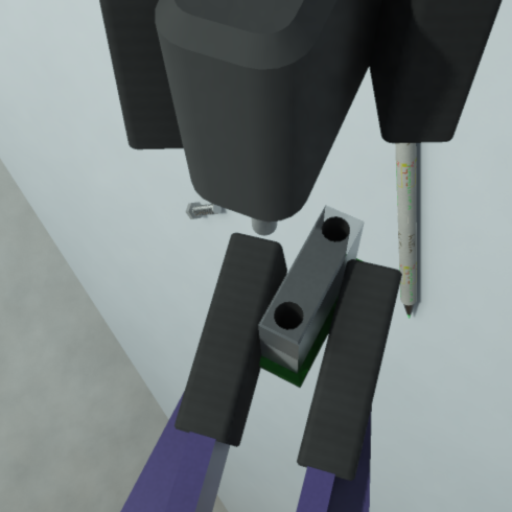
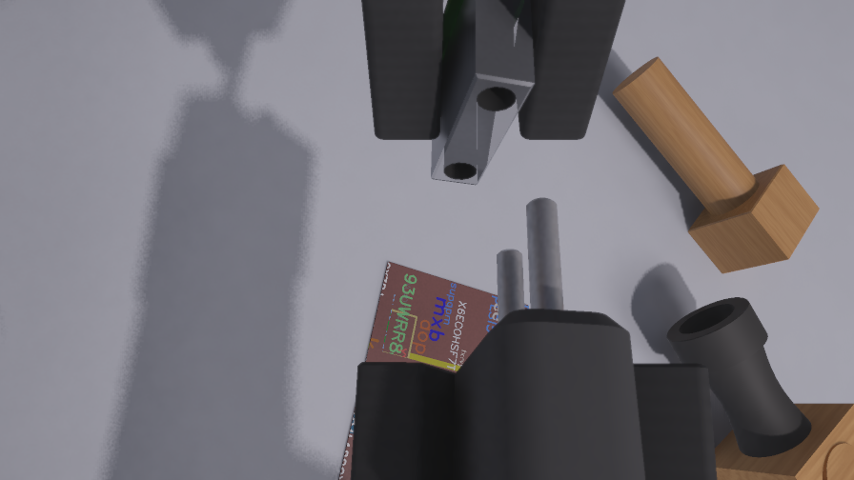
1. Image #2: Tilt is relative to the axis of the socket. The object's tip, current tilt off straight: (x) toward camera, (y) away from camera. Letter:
x
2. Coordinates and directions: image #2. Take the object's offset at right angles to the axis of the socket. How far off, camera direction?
12.5 mm too far from the camera.
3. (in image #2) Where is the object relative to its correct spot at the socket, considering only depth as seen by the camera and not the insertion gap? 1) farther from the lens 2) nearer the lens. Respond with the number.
1
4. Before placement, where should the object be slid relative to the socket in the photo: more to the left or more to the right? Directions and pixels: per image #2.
It should be slid more to the left.
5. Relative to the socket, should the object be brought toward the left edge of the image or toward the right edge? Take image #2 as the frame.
It should be brought toward the left edge.
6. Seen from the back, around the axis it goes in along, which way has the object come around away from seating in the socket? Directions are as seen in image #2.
Counterclockwise
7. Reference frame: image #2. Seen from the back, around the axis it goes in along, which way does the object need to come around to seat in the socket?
Clockwise
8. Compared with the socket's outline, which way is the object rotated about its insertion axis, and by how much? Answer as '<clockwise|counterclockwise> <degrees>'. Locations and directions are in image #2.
counterclockwise 5
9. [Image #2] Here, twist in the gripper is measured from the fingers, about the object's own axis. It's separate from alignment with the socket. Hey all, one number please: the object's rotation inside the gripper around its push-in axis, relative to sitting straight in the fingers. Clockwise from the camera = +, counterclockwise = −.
25°
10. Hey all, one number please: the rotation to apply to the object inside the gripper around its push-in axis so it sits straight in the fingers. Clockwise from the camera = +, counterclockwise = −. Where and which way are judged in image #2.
-25°
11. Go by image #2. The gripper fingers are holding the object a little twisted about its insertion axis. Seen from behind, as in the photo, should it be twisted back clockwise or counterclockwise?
Counterclockwise
